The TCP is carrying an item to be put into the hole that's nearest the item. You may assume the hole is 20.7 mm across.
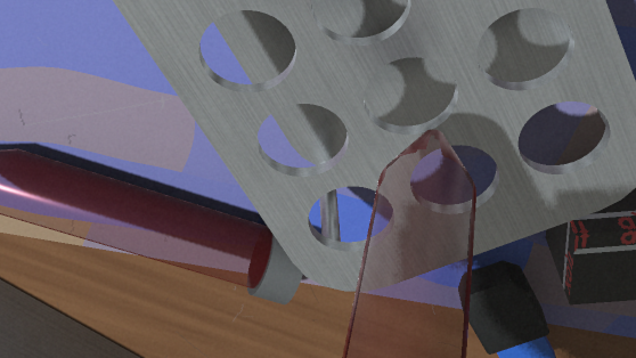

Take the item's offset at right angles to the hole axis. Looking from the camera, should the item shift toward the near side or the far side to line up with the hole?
Near side
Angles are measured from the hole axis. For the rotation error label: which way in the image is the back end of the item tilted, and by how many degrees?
Left, 12.7°
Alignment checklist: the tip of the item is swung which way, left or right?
right
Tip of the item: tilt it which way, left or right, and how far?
12.7° to the left
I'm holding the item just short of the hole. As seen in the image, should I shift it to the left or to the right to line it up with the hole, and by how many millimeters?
To the left, 2.8 mm
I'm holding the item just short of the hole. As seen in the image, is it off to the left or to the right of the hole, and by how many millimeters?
To the right, 2.8 mm
